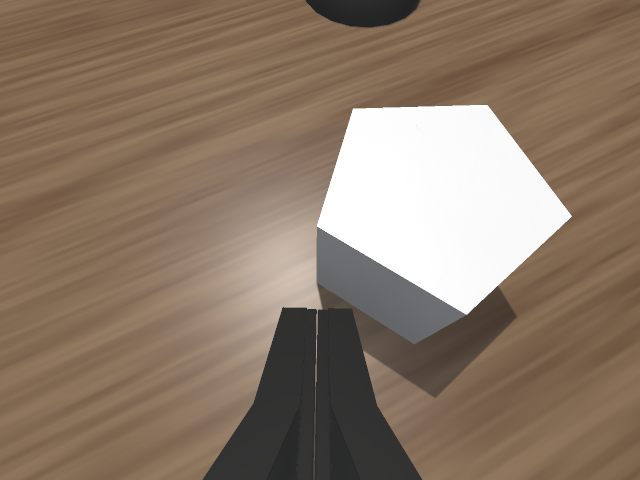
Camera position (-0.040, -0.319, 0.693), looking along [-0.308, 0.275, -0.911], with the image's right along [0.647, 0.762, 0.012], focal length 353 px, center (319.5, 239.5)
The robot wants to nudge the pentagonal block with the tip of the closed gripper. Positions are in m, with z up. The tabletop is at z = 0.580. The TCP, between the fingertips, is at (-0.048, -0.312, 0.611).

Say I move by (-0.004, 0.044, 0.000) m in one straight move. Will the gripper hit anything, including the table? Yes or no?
Yes
